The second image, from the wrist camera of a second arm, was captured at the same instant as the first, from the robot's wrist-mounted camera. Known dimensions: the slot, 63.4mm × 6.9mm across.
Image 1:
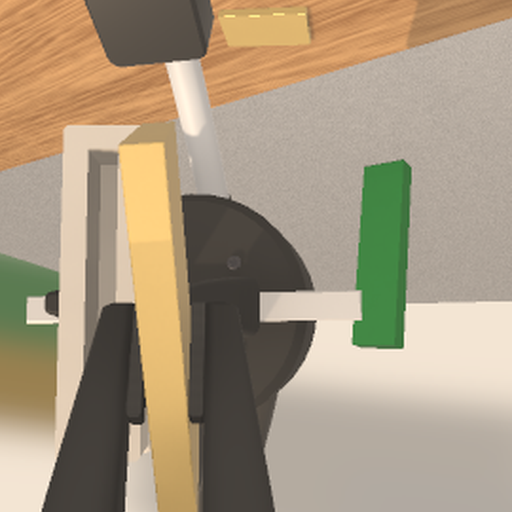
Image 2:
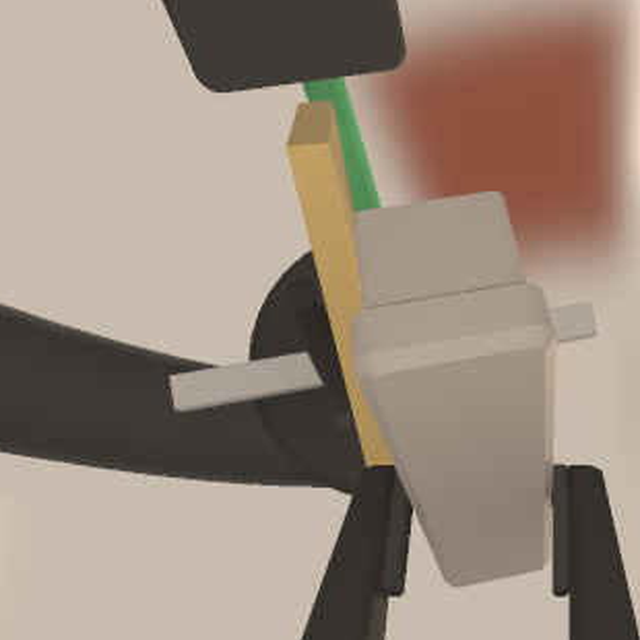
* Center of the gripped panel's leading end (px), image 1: (172,279)
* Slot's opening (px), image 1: (100,287)
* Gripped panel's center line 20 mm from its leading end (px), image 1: (167,318)
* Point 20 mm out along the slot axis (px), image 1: (78,281)
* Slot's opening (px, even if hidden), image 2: (460,376)
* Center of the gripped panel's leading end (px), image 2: (351,334)
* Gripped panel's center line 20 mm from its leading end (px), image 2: (350,287)
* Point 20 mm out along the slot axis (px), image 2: (443,288)
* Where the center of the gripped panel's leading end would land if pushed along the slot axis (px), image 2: (357,392)
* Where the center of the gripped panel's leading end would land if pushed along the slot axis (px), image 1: (177,283)

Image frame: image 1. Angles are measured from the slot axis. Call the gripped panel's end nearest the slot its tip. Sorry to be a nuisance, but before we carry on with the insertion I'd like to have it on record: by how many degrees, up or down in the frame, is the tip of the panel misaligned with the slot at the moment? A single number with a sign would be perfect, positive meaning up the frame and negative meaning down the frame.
+23.3°

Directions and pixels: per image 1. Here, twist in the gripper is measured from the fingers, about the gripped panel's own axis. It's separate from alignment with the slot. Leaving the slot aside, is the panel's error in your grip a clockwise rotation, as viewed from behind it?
No

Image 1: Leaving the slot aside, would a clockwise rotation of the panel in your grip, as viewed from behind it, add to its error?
No

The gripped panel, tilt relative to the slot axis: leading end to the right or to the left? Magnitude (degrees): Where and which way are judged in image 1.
2.4 degrees left

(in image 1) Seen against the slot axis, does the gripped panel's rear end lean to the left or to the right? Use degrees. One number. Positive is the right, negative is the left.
2.4

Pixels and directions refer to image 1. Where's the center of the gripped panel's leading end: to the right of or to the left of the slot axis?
Right

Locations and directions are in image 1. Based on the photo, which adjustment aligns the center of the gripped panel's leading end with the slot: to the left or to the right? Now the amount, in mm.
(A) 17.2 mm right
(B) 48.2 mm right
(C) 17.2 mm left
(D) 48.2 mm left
C

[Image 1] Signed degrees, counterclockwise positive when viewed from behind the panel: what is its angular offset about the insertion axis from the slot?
+3.4

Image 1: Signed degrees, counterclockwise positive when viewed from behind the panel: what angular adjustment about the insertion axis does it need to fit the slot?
-3.4

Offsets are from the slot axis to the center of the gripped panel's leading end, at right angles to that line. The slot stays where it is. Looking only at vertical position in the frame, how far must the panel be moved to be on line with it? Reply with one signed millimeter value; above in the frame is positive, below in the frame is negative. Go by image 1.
-0.9 mm

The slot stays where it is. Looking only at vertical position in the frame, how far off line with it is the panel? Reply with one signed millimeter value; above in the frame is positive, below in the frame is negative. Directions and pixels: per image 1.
+0.9 mm

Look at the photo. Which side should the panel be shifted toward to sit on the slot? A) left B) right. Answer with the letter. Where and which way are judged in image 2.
B

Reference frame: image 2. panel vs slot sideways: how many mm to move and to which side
17.2 mm, right
